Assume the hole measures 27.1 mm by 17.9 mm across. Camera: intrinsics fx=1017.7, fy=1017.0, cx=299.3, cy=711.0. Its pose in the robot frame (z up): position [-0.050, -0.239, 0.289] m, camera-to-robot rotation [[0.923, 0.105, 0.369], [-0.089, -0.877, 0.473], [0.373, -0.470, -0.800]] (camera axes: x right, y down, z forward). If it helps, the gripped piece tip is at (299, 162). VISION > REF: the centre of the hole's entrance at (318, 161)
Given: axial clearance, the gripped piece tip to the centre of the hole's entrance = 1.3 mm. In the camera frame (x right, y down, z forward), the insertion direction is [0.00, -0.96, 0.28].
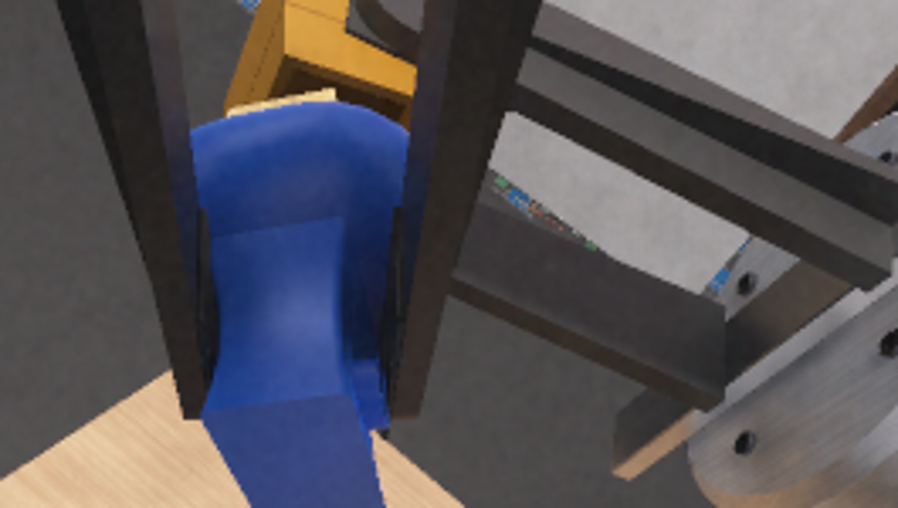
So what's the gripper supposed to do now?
Roll the gripped piece 33° clockwise, as seen from its back end. Shift the gripped piece 3.0 mm to the right and 1.1 mm further from the camera. Then slide it straight in.
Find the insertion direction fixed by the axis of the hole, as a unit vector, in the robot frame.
[0.00, 0.97, 0.23]
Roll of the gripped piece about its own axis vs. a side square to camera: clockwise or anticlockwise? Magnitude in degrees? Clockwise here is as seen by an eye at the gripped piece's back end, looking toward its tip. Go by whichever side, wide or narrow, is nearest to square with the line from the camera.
13° anticlockwise
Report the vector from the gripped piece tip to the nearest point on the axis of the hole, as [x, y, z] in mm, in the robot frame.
[3.2, 0.0, 0.1]
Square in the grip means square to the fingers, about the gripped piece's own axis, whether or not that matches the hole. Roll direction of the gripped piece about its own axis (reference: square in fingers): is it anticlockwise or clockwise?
anticlockwise
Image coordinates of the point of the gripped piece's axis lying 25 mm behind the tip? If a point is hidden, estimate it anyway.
(300, 296)
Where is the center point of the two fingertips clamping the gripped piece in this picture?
(300, 391)
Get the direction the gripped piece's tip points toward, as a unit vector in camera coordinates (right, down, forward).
[0.00, -0.96, 0.28]
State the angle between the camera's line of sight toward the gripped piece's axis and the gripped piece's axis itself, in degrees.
45
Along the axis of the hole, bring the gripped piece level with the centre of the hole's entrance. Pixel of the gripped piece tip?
(299, 155)
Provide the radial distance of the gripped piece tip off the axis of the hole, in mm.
3.2
